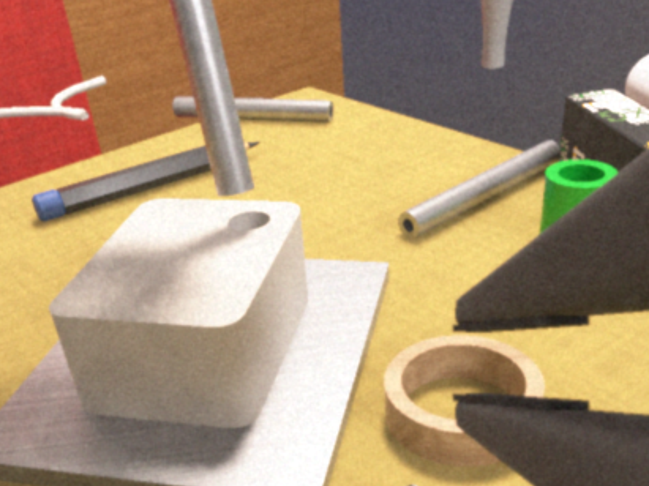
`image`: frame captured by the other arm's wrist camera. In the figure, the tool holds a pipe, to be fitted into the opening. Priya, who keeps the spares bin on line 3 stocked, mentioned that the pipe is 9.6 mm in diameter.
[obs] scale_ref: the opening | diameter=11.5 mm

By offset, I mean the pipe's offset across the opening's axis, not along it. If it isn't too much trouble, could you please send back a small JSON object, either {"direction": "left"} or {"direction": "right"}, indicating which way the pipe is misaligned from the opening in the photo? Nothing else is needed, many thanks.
{"direction": "left"}
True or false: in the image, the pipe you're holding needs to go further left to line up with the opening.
False
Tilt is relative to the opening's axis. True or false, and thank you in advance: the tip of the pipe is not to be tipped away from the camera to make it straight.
False
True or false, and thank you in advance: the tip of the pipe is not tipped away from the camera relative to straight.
True
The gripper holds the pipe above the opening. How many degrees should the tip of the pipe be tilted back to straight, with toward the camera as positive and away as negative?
-14.0°
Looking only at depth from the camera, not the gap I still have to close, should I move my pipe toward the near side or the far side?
Toward the far side.
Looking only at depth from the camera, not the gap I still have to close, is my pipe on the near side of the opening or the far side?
It's on the near side.
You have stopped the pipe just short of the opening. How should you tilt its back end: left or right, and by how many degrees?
Right, 5.5°
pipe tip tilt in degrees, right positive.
5.5
